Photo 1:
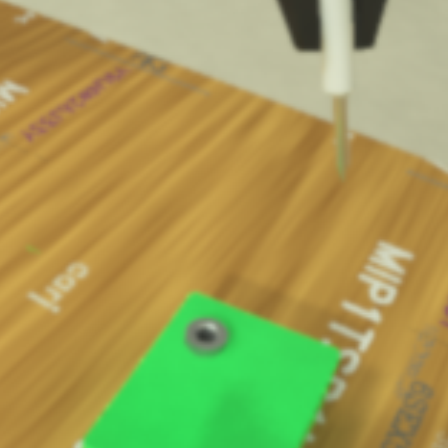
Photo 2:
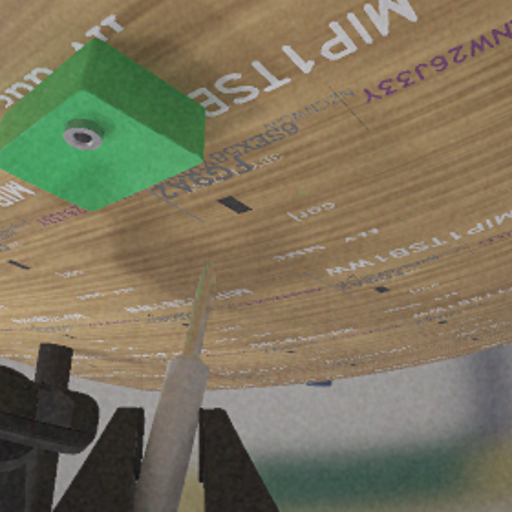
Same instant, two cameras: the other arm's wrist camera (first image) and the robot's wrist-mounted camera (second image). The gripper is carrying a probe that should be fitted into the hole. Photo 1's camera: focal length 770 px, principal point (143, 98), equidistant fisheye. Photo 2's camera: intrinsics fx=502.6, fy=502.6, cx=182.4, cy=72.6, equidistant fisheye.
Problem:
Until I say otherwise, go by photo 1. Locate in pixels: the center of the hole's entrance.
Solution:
(206, 333)
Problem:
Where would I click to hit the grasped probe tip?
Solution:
(342, 180)
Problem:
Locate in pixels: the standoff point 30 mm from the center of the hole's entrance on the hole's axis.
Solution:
(218, 262)
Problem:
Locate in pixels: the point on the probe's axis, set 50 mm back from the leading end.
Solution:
(335, 18)
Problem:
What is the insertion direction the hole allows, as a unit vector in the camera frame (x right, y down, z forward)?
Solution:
[-0.05, 0.85, 0.53]
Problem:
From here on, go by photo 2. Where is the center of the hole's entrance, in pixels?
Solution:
(82, 139)
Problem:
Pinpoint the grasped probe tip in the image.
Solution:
(211, 260)
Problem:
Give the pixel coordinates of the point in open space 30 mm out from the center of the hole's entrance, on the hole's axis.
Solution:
(65, 222)
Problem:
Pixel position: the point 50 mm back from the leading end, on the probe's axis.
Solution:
(168, 449)
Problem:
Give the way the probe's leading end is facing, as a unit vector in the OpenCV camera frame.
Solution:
[0.20, -0.58, 0.79]
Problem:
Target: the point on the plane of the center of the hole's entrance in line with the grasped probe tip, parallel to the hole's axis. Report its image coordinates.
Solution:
(216, 124)
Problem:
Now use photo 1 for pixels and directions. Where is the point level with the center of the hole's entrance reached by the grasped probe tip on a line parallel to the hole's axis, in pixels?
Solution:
(315, 281)
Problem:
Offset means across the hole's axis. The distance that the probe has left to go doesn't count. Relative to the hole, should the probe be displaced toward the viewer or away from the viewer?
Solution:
Toward the viewer
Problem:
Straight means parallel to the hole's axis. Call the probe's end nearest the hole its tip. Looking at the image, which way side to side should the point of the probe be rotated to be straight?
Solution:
Left
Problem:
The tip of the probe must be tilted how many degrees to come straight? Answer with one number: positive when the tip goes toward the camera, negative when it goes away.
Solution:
-6°
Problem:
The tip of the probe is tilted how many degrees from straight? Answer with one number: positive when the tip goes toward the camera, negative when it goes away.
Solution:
+6°
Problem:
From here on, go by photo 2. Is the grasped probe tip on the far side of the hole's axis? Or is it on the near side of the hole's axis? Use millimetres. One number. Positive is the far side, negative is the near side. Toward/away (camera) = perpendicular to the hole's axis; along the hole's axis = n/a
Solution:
-17.6
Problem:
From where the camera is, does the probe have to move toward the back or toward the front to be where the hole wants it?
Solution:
back
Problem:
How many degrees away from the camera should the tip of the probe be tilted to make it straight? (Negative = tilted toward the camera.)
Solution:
-11°
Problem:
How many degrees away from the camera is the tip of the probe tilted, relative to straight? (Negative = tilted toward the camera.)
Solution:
11°
